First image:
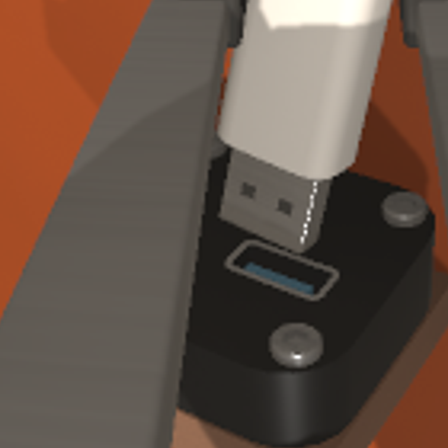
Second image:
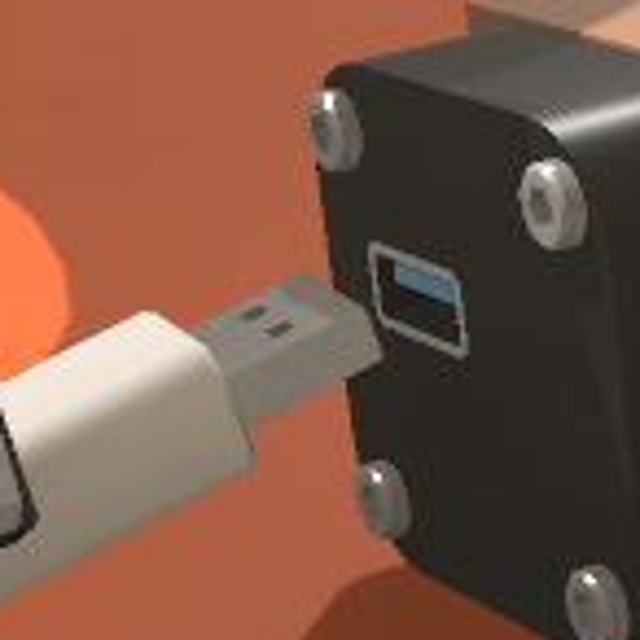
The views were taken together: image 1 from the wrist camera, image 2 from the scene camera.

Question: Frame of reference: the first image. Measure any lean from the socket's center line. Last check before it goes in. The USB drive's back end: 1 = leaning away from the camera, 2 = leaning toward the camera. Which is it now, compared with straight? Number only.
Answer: 1
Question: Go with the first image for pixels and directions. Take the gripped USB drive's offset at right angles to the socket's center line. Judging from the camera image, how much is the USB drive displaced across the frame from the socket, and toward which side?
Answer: 1.6 mm toward the left
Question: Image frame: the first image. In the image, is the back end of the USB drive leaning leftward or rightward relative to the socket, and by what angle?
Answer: Rightward, 12°
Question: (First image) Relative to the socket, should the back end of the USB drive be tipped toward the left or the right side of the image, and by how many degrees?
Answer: Toward the left side, 12 degrees
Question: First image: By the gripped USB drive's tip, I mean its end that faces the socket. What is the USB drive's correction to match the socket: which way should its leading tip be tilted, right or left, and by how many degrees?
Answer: Right, 12 degrees
